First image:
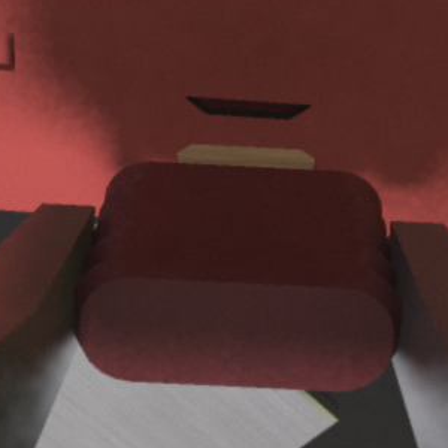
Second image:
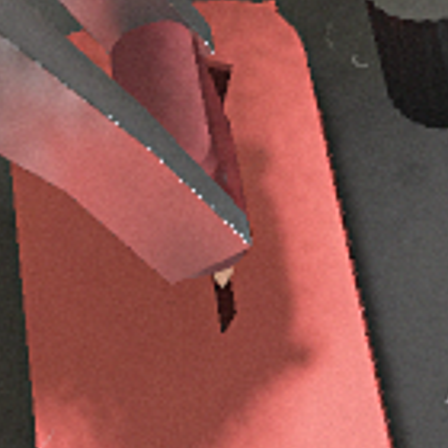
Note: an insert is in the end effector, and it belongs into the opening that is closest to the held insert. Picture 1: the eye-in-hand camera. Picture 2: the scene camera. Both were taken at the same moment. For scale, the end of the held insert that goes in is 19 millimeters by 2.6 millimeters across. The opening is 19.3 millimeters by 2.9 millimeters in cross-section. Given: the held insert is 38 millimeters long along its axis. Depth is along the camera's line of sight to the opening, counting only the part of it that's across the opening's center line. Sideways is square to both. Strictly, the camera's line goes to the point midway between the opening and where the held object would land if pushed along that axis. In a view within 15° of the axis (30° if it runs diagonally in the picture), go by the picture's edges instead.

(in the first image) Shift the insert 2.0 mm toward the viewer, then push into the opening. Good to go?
No. Tilt the insert's rear end 3° away from the viewer, pivoting on its tip. Then make that move, and slide it straight in.
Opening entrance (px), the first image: [248, 108]
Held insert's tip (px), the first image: [246, 153]
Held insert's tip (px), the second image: [222, 247]
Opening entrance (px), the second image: [222, 285]
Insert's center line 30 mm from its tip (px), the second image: [173, 132]
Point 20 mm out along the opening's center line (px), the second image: [197, 213]
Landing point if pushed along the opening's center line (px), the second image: [234, 281]
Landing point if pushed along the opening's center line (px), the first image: [249, 120]

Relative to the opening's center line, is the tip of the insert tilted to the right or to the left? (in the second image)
Right

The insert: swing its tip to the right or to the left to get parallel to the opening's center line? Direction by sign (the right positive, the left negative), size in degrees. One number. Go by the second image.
-2

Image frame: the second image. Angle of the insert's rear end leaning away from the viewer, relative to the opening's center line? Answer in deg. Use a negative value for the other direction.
1

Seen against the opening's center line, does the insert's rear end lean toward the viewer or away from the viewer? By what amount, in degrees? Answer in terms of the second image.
Away, 1°
